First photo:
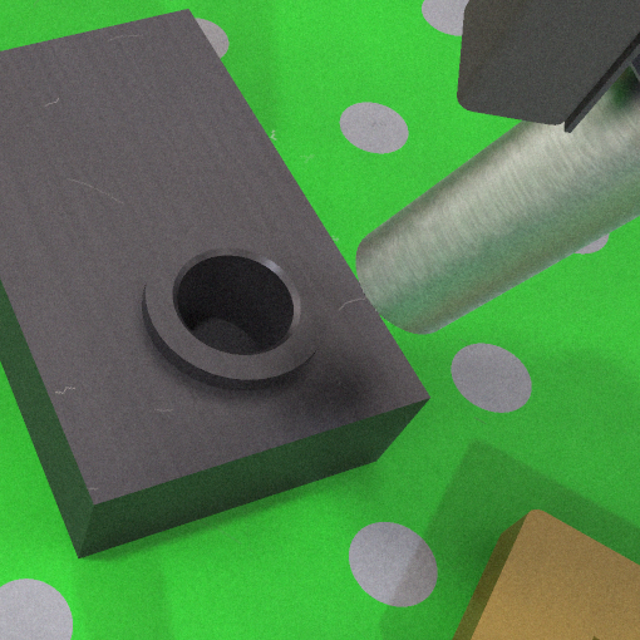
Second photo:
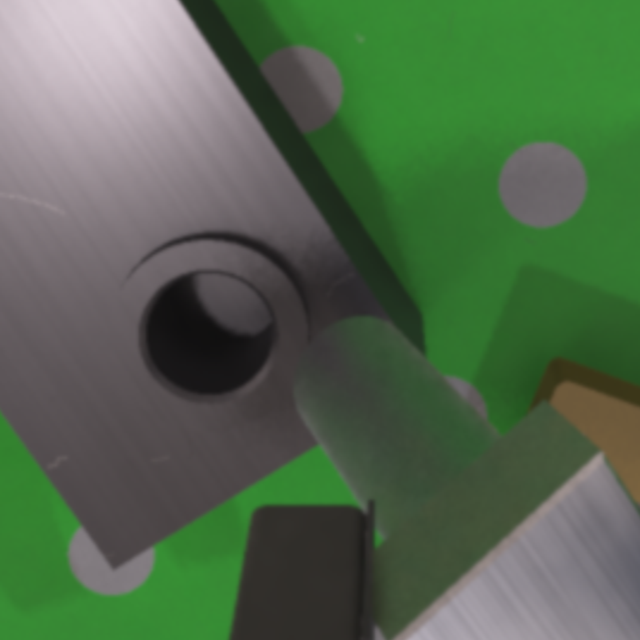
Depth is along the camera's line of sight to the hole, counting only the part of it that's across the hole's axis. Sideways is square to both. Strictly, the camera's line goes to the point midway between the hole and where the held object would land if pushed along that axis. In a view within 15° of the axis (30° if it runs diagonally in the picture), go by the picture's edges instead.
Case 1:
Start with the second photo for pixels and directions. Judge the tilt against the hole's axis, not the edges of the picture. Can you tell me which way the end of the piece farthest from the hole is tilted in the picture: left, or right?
Right
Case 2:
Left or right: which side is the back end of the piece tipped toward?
Right
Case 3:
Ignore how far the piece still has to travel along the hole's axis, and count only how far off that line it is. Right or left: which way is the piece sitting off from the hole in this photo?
right
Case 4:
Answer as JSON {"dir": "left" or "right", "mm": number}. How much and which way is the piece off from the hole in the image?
{"dir": "right", "mm": 19}
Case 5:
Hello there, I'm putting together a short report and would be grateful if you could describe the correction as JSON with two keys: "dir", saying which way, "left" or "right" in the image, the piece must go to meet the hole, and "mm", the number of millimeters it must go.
{"dir": "left", "mm": 19}
